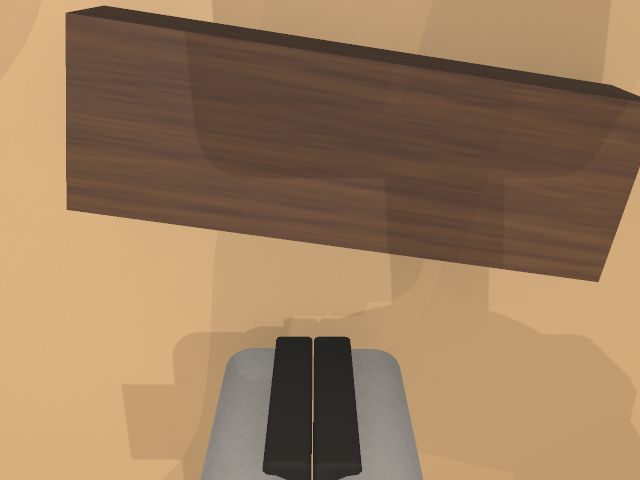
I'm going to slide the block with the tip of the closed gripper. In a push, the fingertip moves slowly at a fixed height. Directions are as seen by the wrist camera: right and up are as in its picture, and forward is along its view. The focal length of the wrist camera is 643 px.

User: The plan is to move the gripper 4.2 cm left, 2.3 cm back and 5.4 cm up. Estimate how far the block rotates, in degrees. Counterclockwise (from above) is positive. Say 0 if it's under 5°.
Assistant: -30
